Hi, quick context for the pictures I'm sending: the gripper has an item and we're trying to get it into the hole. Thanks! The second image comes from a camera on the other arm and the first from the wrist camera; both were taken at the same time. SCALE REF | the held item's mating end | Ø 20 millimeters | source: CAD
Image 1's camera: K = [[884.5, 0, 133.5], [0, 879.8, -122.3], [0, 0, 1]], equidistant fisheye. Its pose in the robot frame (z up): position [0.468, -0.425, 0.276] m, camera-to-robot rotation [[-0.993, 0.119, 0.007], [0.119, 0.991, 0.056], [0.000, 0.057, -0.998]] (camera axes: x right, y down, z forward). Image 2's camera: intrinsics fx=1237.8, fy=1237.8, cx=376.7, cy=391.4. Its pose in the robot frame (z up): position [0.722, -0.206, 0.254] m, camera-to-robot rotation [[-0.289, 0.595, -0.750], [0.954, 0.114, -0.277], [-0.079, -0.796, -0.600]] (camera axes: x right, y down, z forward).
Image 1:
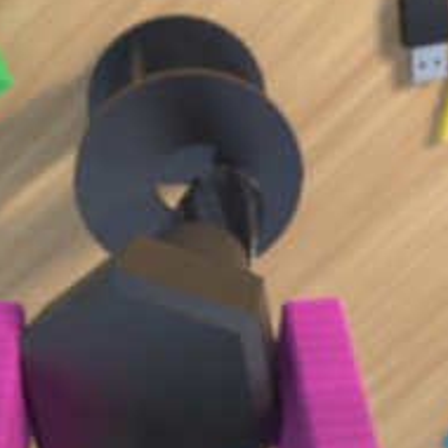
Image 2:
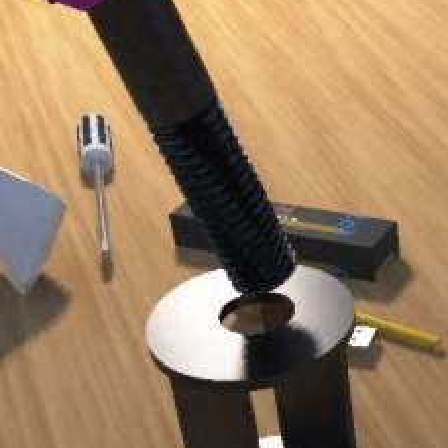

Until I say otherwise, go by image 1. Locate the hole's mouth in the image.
(199, 184)
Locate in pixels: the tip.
(223, 205)
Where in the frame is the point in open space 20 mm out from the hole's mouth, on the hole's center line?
(205, 217)
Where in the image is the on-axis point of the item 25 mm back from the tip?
(213, 231)
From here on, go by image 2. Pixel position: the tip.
(265, 273)
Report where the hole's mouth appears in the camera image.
(256, 312)
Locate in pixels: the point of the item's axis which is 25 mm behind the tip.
(228, 201)
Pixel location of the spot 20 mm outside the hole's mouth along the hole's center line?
(246, 249)
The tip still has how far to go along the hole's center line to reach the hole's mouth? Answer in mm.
9.8 mm
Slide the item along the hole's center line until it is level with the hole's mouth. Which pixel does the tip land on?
(270, 303)
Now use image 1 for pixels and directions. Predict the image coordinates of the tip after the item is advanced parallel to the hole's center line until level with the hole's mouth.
(220, 189)
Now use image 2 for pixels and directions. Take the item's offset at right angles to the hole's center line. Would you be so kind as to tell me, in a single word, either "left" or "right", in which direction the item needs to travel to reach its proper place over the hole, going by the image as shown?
left
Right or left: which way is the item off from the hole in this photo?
It's off to the right.
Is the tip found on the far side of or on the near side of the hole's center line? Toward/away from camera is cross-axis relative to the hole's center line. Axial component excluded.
Far side
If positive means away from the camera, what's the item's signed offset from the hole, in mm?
+3.5 mm
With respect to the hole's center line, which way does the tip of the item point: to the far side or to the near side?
Far side
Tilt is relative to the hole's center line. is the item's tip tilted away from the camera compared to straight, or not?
yes
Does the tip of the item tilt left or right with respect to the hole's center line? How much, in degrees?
Right, 15°
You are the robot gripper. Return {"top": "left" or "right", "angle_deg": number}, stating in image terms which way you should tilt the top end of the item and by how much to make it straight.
{"top": "right", "angle_deg": 15}
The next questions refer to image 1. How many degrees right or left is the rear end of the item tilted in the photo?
8° left.
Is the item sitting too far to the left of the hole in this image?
No
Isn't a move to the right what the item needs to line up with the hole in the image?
No
